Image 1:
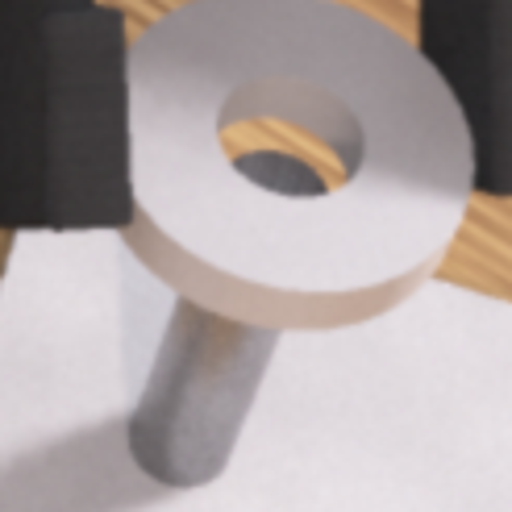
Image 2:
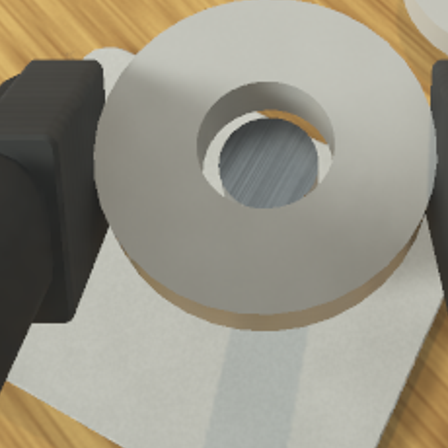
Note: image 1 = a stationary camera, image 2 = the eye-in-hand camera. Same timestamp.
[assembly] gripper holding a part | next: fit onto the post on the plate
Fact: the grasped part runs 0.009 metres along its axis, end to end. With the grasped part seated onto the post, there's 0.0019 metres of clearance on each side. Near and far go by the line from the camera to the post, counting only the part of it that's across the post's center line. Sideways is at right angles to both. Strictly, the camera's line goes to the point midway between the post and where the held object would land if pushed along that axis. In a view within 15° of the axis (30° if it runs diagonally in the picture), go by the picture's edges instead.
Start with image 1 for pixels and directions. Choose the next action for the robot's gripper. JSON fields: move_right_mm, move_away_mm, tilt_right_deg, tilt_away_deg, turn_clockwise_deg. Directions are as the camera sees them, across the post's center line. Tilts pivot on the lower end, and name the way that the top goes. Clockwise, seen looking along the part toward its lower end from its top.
{"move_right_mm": 0.8, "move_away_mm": -1.3, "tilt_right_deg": 0, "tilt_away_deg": 0, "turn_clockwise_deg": 0}
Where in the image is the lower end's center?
[274, 178]
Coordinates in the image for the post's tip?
[275, 196]
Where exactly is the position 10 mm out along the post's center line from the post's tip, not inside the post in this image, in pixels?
[294, 146]
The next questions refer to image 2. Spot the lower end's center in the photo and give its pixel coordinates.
[268, 168]
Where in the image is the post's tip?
[268, 162]
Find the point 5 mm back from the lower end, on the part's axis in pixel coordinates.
[266, 153]
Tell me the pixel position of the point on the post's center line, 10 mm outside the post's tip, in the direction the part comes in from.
[265, 132]
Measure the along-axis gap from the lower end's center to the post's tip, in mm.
1.6 mm
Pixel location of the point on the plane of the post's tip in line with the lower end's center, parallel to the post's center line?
[268, 173]
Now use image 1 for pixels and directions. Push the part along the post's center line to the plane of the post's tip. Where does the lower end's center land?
[271, 186]
